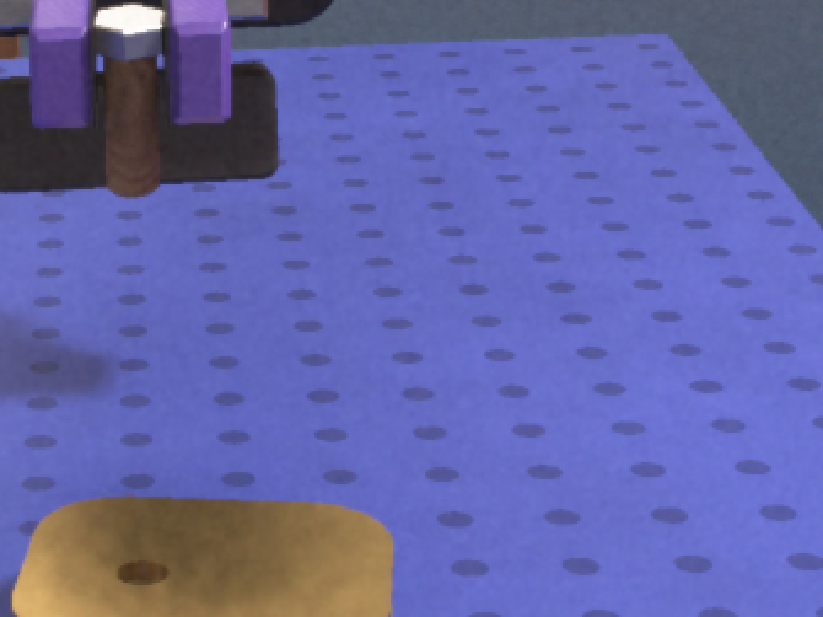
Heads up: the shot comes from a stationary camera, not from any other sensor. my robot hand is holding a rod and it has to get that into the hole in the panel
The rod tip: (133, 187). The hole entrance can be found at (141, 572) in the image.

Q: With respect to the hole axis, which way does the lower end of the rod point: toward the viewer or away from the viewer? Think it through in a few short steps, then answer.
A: If it were straight, the rod would be seen about 71° from end-on
It's seen about 66° from end-on
Its tail end leans 71 - 66 = 5° toward the viewer, so its lower end points away from the viewer
Answer: Away

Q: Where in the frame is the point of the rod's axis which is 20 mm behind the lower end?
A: (130, 89)

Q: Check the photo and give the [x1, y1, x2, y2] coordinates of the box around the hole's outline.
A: [115, 560, 168, 585]

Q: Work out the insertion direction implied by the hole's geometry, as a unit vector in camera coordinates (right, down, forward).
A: [0.06, 0.91, 0.41]

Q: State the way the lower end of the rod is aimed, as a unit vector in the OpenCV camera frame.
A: [0.07, 0.87, 0.49]

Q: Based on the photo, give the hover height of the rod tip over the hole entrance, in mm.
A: 82.3

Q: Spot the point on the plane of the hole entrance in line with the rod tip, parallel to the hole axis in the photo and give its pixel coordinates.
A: (141, 571)

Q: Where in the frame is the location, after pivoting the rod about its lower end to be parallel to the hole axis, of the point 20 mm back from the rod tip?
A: (130, 86)
